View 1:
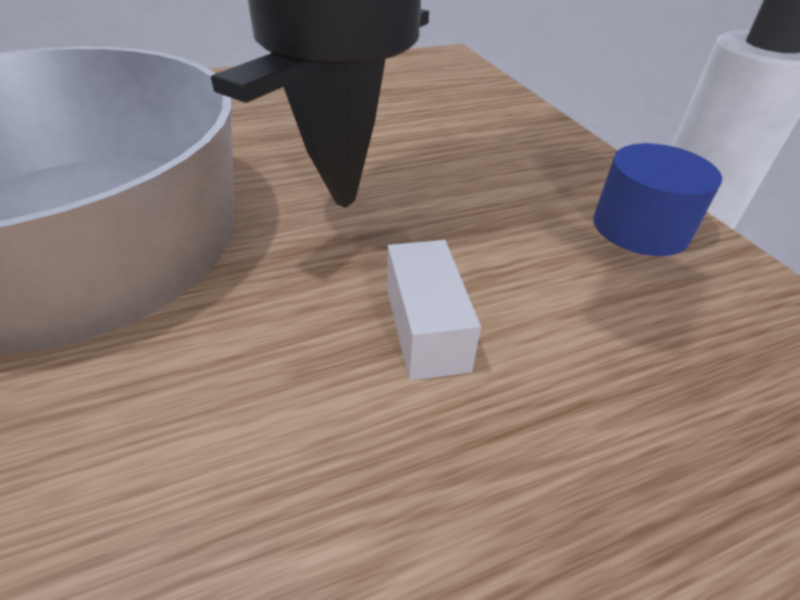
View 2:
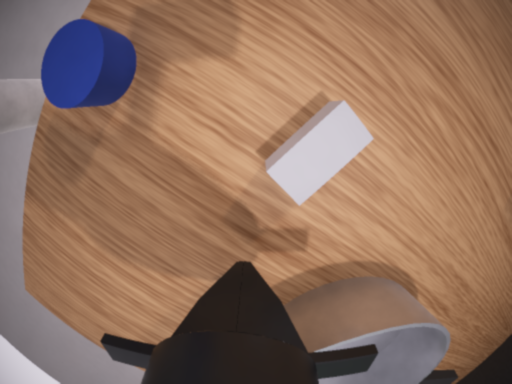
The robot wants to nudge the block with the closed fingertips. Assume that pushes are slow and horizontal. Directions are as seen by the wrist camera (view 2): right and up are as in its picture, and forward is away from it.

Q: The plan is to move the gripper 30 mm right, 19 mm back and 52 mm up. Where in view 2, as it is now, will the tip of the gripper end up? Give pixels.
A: (297, 179)

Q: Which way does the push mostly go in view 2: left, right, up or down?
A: up

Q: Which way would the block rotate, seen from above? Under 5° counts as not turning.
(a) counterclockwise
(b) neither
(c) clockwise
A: b
